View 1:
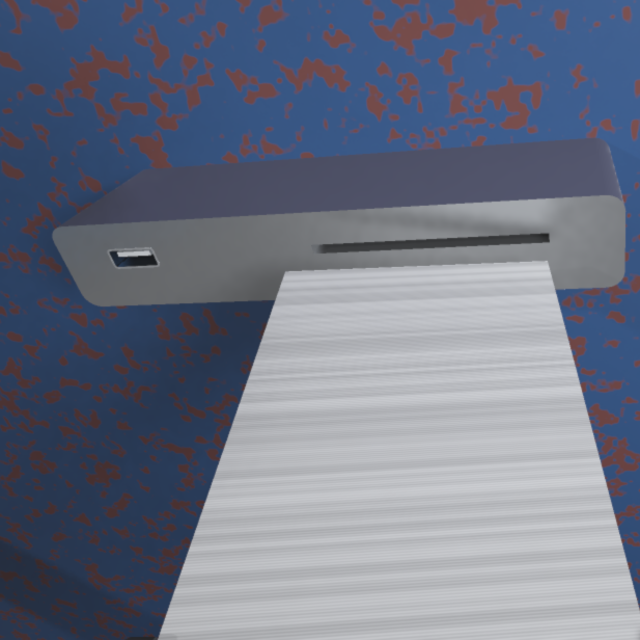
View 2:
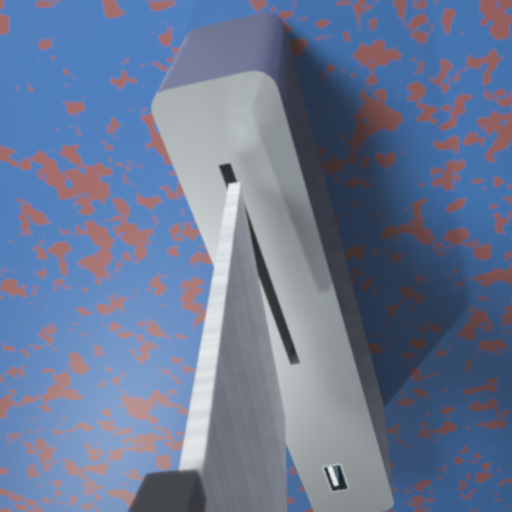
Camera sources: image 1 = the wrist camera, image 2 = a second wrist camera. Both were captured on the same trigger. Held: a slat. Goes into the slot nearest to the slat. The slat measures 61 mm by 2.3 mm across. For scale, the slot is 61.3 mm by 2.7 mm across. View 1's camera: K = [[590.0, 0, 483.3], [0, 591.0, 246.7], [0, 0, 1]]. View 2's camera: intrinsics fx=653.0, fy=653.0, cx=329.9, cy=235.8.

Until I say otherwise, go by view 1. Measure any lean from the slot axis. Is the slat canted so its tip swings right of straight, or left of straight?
Left

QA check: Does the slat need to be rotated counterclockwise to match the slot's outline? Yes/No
Yes

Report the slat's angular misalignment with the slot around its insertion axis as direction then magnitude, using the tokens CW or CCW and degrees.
CW 6
